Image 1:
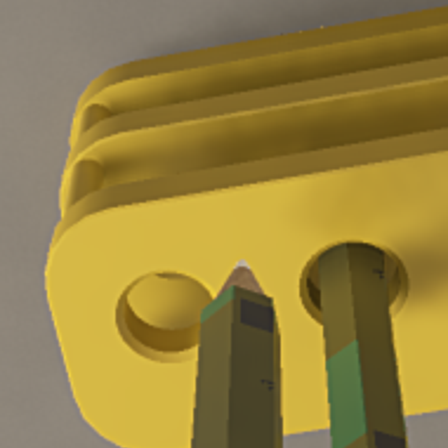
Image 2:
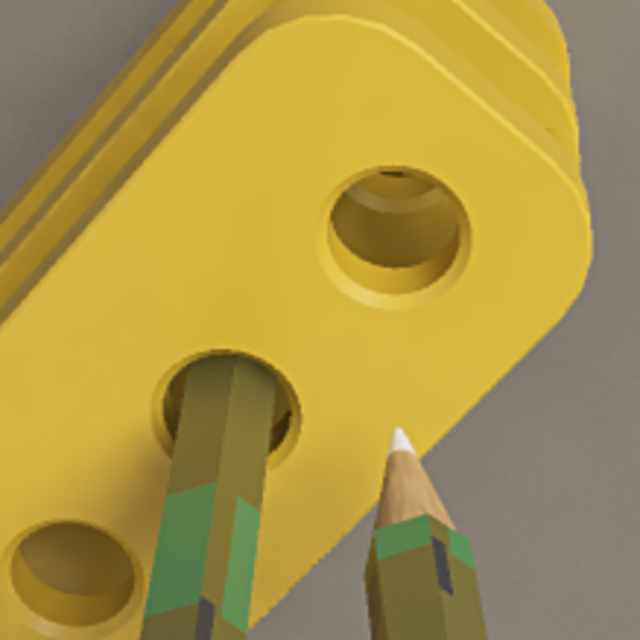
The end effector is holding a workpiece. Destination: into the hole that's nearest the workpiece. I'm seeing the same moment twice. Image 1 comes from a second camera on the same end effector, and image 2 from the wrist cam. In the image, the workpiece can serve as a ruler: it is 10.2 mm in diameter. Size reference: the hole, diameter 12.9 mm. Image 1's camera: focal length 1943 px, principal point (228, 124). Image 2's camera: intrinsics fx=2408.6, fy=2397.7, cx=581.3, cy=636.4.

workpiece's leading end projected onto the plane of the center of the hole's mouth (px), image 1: (242, 232)
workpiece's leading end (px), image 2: (397, 432)
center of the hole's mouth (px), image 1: (169, 316)
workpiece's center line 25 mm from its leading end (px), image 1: (240, 339)
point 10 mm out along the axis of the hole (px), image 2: (392, 283)
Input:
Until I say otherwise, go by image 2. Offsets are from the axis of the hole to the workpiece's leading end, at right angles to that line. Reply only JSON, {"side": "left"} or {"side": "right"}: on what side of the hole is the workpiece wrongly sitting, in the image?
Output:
{"side": "right"}
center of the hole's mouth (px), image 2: (393, 238)
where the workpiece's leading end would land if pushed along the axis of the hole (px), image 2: (398, 392)
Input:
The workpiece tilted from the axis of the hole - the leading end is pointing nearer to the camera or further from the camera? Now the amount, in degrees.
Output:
6° nearer
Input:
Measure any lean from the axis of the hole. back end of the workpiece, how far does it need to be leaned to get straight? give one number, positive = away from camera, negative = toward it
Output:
-6°
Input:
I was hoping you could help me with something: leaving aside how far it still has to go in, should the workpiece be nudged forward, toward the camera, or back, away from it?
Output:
forward
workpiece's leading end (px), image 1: (242, 263)
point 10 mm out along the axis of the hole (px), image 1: (167, 355)
